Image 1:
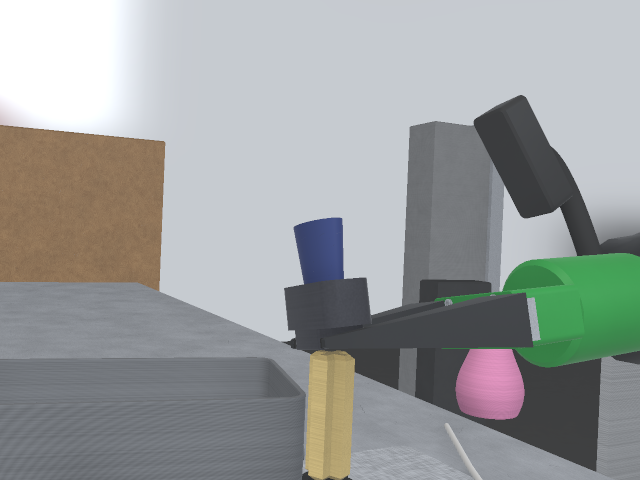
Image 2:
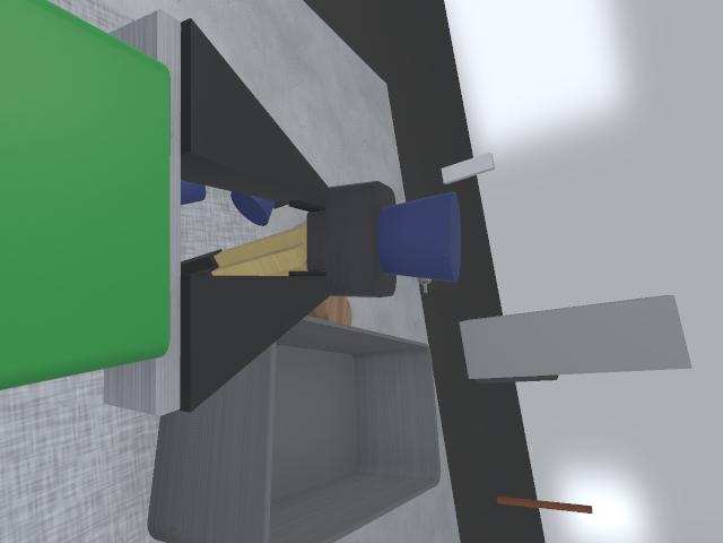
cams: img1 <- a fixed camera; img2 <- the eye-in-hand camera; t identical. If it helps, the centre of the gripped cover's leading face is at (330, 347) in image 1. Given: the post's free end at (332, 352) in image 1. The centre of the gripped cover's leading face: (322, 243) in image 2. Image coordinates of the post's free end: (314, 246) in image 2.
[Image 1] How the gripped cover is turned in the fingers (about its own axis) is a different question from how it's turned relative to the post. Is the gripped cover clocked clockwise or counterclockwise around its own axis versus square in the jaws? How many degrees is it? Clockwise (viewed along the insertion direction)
0°
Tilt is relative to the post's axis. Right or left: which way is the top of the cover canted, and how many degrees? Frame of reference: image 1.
Left, 9 degrees
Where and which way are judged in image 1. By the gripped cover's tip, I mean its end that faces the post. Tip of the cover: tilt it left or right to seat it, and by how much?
Left by 9°
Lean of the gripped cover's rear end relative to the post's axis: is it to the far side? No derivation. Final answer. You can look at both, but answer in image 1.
Yes
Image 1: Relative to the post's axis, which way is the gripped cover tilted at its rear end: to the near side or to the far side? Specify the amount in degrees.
Far side, 7°
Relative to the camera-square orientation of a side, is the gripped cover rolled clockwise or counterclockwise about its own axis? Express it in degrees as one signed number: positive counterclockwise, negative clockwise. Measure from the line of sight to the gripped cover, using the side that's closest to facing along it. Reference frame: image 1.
29
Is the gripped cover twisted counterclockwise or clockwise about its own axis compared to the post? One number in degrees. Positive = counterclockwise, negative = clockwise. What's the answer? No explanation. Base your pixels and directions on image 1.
-27
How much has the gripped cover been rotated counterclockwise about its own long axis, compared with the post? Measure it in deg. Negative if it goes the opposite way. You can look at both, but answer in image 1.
-27
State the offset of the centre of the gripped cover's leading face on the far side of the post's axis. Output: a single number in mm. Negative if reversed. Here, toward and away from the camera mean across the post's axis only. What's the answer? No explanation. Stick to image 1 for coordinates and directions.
-1.5
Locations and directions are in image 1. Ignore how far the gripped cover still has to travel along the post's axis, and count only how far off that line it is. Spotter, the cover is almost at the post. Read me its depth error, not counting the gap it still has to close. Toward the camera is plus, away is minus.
+1.5 mm
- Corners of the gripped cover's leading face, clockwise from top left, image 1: (295, 350), (339, 344), (366, 343), (320, 350)
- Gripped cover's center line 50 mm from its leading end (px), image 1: (318, 236)
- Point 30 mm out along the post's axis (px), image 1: (335, 286)
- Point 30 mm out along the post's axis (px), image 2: (376, 229)
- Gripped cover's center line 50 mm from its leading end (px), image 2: (438, 237)
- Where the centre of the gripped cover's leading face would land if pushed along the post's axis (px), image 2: (316, 245)
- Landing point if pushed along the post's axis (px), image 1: (330, 353)
